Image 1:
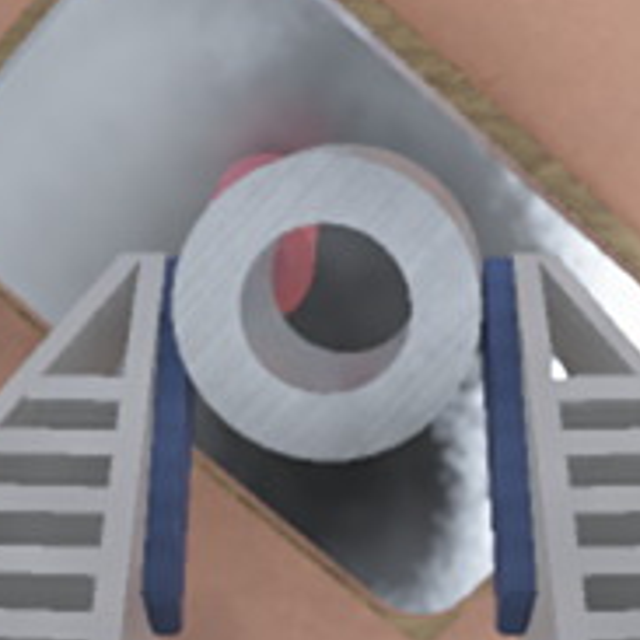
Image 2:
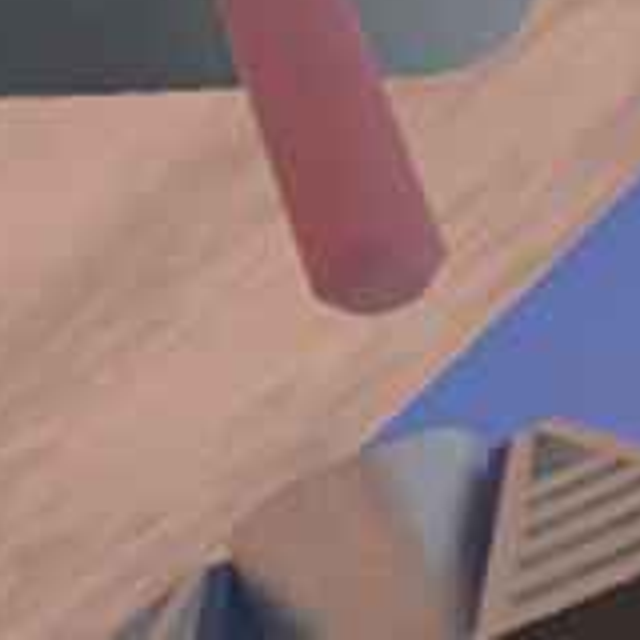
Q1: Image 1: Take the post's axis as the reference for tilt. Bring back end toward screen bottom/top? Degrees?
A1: Toward screen bottom, 5.2°
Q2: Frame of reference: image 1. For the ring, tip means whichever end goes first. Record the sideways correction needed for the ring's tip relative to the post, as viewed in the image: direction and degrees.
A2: Left, 5.4°
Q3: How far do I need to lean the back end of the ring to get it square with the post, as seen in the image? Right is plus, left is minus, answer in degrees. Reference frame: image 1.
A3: 5.4°
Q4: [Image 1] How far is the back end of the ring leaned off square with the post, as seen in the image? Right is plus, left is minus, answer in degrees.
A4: -5.4°
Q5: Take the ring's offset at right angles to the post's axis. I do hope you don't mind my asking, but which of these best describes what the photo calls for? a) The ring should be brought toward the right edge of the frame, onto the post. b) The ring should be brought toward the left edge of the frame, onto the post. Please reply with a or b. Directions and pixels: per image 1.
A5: b
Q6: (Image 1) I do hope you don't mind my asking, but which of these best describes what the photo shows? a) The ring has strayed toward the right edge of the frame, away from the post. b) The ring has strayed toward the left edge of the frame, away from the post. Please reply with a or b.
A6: a
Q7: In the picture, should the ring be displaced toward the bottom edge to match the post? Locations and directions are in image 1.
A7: Yes
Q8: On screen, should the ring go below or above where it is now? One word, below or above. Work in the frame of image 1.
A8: below
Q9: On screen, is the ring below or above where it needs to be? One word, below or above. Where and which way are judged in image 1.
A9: above
